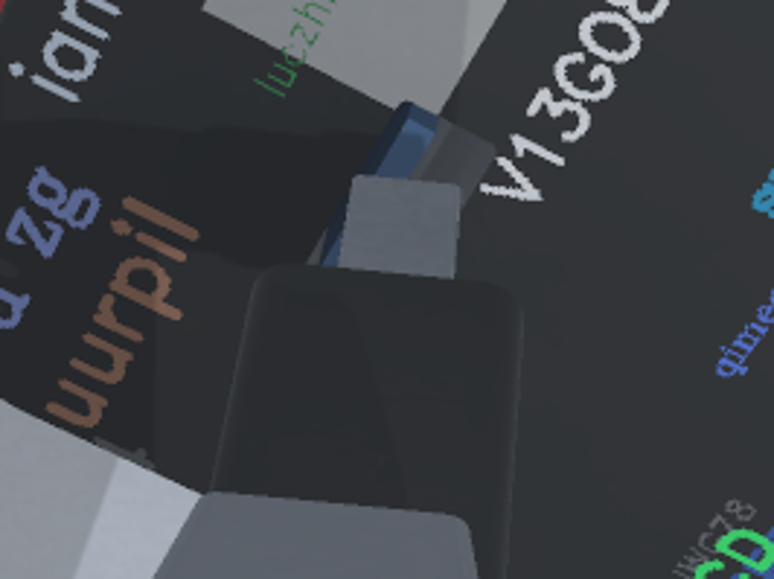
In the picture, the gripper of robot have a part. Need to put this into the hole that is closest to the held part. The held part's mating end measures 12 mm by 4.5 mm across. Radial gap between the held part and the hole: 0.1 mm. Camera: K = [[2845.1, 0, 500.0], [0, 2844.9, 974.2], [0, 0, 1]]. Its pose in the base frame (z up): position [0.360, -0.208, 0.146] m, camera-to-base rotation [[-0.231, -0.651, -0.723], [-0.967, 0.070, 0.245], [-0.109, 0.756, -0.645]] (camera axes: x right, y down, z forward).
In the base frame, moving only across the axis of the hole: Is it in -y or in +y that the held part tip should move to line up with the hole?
+y

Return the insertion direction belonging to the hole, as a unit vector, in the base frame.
[0.00, 0.00, -1.00]

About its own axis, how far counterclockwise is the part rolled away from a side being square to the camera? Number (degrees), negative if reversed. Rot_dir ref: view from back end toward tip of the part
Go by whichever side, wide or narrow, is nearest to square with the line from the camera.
+3

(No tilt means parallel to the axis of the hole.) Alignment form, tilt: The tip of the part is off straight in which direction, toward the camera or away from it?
The tip is off straight by 7° away from the camera.

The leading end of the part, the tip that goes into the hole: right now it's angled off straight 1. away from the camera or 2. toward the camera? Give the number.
1

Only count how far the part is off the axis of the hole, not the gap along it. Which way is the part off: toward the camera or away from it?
Toward the camera, 1 mm.

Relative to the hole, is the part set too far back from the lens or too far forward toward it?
Too far forward toward the lens, 1 mm.

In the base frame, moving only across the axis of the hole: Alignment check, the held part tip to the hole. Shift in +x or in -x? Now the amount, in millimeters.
-x, 1 mm

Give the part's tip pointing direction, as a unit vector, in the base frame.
[-0.10, 0.09, -0.99]

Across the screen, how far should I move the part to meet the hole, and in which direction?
1 mm to the left

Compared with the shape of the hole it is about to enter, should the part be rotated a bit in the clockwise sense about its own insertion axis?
Yes

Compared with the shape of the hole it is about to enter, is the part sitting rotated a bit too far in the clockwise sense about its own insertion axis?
No

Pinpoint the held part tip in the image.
[398, 306]

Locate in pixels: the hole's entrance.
[389, 225]

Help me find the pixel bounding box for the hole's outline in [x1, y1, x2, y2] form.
[285, 97, 500, 344]

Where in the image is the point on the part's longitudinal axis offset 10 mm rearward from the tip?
[381, 433]

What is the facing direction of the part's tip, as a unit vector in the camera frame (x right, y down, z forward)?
[0.04, -0.68, 0.73]

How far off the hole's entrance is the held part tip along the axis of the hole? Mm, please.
7 mm

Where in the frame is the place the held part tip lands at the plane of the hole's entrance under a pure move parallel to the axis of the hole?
[420, 206]

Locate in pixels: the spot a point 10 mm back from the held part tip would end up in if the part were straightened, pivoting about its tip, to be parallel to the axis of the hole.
[365, 456]
